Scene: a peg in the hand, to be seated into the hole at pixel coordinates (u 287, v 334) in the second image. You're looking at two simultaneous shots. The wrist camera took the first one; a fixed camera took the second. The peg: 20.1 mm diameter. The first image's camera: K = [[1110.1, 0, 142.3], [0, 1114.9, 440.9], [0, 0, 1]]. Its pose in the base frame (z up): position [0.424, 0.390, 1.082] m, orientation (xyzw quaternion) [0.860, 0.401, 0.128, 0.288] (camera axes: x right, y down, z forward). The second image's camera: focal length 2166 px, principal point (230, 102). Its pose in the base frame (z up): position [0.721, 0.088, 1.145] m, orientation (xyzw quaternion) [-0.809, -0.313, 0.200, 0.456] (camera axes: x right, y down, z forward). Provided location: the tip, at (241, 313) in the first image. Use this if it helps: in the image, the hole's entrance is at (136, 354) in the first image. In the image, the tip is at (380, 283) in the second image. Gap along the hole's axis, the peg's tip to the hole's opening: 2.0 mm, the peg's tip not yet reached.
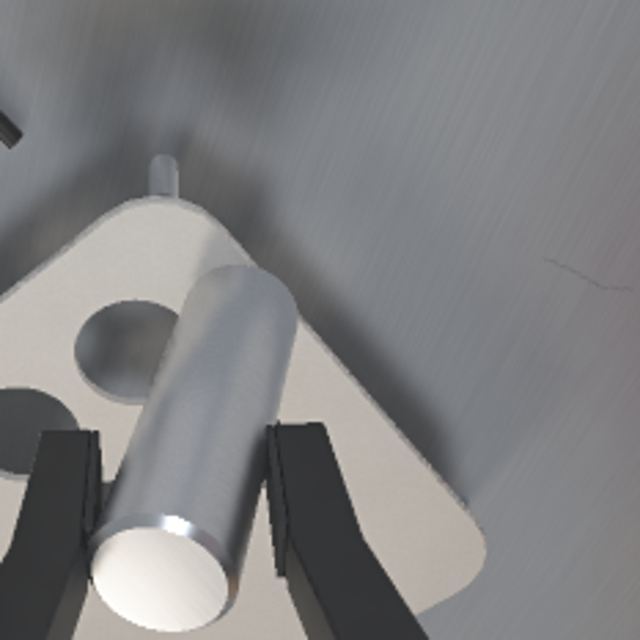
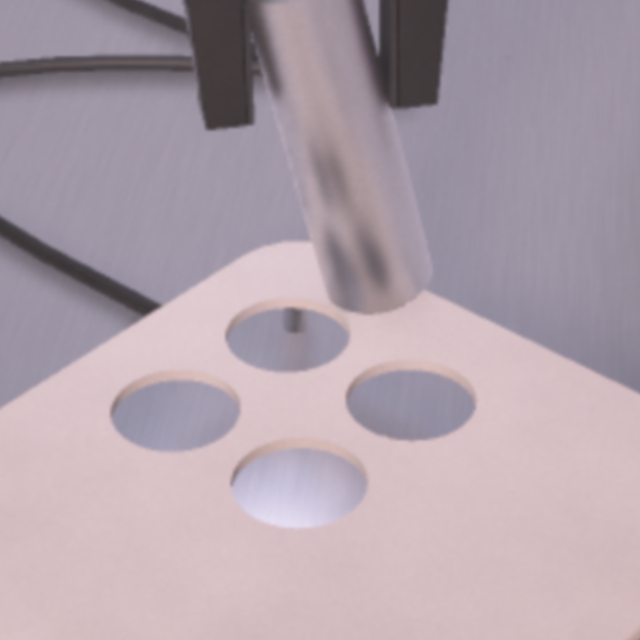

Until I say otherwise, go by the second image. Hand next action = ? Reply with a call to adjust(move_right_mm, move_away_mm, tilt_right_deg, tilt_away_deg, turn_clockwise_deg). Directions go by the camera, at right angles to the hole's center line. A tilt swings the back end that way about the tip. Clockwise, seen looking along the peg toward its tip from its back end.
adjust(-17.0, -12.4, 12, 2, 0)
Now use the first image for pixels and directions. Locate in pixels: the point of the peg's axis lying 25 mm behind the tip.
(217, 391)
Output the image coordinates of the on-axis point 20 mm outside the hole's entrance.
(134, 418)
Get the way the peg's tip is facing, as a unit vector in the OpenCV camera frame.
[0.22, -0.58, 0.78]
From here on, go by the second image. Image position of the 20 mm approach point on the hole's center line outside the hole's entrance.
(285, 242)
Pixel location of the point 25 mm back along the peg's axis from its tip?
(350, 174)
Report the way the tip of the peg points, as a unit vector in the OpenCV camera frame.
[0.25, 0.82, 0.51]
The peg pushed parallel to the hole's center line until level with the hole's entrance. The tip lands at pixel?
(380, 292)
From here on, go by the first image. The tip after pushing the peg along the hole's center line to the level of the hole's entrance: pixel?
(241, 307)
